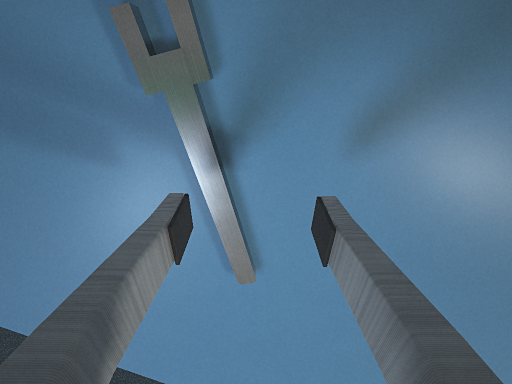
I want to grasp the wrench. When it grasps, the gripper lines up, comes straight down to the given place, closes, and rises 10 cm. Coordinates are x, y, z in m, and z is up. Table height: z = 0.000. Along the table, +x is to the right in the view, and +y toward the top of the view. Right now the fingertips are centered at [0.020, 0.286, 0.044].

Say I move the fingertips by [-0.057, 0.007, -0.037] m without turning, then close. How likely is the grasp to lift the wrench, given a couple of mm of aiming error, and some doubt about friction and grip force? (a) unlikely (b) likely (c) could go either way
a

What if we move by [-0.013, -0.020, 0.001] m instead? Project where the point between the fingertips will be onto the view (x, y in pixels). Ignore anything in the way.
[232, 240]

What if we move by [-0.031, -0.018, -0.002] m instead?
[201, 234]
